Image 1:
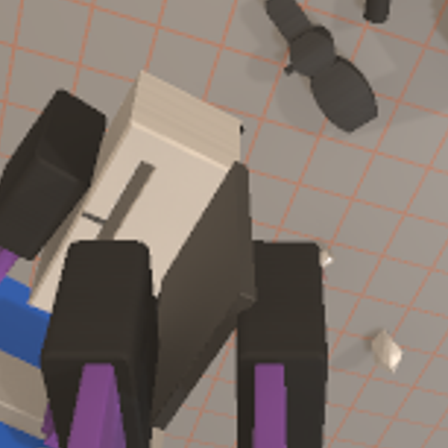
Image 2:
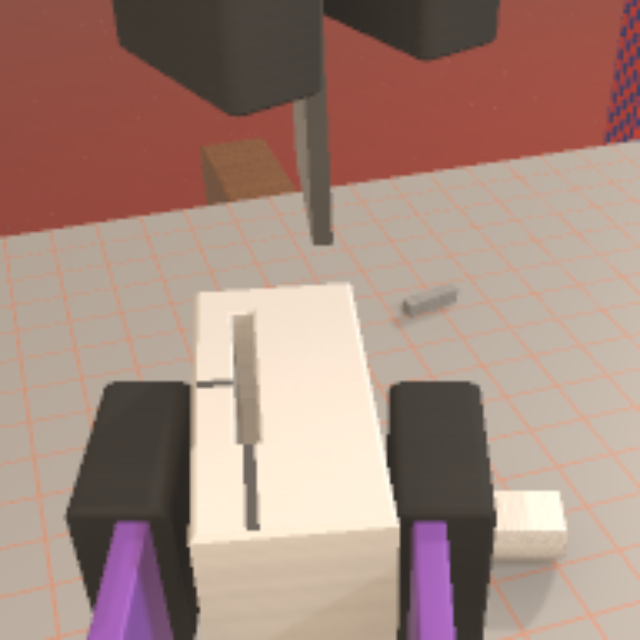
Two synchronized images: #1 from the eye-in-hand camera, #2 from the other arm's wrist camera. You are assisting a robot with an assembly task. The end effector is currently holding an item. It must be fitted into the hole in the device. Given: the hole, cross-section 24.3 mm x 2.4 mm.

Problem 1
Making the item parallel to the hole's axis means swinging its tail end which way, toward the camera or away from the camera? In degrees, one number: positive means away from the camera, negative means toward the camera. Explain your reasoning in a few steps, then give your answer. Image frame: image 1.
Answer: Leading end at (202, 225)
30 mm back along its center line: (200, 355)
If it were straight, that would be at (193, 367)
The difference has a component of 12.3 px toward the camera
At about 5.76 px/mm, that's 12.3 / 5.76 = 2.1 mm
Its tail end leans asin(2.1 / 30) = 4° that way, so its leading end points away from the camera
=> 4

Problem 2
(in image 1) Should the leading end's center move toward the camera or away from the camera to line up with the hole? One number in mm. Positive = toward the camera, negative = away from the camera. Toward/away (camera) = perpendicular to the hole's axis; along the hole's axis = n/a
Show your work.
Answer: Image 1: leading end at (202, 225), hole at (115, 218)
Image 2: leading end at (313, 201), hole at (244, 372)
Let g be the gap along the axis, d the offset away from image 1's camera, and s the offset to the right in image 1
s ≈ 13.6 mm
In image 1 it looks -1.6 mm out along the axis: 0.6 g + 0.8 d - 0.06 s = -1.6
In image 2 it looks 18.5 mm out along the axis: 0.81 g - 0.55 d + 0.18 s = 18.5
Solving: g = 12.7 mm, d = -10.5 mm
=> -10.5

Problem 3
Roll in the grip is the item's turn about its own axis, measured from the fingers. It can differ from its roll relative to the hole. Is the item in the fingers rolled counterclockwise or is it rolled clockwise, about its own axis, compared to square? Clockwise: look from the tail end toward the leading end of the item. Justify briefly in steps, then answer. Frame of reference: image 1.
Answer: Across its leading end, its midline runs from (196, 222) to (208, 228)
Square in the fingers, that would run from (195, 225) to (209, 225)
So it's rolled about 30° clockwise
=> Clockwise

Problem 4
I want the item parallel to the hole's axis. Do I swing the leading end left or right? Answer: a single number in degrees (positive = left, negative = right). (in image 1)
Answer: -1
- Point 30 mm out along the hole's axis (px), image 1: (91, 344)
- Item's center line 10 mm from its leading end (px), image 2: (308, 113)
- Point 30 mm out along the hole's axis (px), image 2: (217, 104)
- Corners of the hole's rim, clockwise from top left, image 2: (231, 313), (252, 311), (259, 441), (235, 443)
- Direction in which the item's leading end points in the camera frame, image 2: [0.02, 0.81, 0.59]
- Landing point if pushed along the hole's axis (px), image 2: (317, 297)
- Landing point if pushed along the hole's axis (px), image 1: (205, 178)
